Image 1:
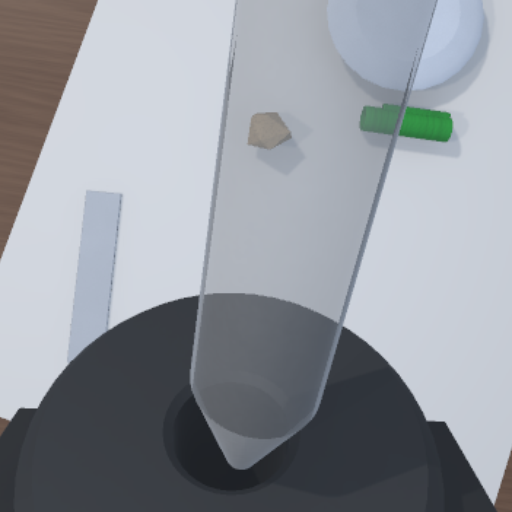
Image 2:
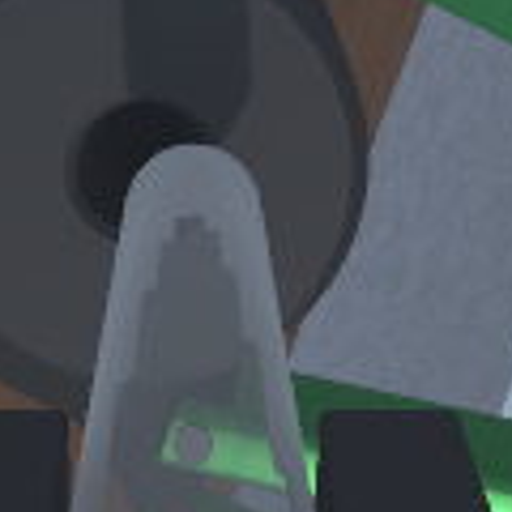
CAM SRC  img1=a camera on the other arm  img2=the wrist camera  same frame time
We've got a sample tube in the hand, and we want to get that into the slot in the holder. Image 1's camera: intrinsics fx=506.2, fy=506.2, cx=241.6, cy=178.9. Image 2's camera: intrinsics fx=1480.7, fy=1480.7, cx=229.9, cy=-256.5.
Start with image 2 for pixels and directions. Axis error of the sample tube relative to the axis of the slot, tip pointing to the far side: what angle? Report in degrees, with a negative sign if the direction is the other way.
6
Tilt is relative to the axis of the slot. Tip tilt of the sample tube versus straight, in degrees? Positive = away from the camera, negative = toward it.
+6°
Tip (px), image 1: (240, 455)
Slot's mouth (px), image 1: (231, 425)
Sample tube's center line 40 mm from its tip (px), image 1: (310, 114)
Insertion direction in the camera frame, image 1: [-0.03, 0.88, 0.47]
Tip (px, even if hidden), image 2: (192, 183)
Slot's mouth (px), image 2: (143, 170)
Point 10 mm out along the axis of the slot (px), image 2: (139, 204)
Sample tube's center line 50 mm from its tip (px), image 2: (192, 352)
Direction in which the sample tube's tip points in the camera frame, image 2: [-0.02, 0.05, 1.00]
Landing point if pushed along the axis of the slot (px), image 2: (193, 176)
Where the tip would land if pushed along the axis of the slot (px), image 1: (239, 467)
